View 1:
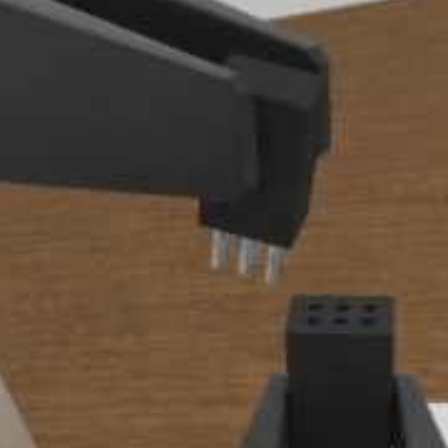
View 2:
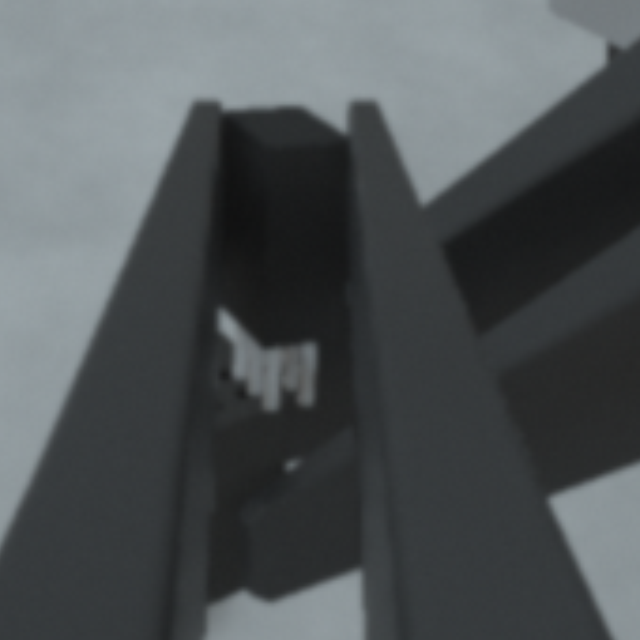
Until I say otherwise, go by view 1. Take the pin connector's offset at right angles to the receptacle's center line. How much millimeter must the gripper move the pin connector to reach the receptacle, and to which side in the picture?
11 mm to the right
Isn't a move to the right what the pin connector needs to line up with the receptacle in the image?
Yes
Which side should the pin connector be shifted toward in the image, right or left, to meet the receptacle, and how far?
Right, 11 mm
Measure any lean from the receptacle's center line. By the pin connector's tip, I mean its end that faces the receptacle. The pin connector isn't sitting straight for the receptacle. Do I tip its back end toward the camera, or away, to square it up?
Away
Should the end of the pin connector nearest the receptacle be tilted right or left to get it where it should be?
right
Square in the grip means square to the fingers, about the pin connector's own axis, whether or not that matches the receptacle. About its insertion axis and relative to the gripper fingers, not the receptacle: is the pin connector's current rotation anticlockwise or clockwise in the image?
anticlockwise
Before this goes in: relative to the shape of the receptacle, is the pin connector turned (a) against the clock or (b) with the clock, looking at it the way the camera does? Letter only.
b
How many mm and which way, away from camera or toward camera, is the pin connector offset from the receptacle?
1 mm away from the camera.
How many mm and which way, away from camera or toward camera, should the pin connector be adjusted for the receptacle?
1 mm toward the camera.
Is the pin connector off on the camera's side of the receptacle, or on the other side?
the other side
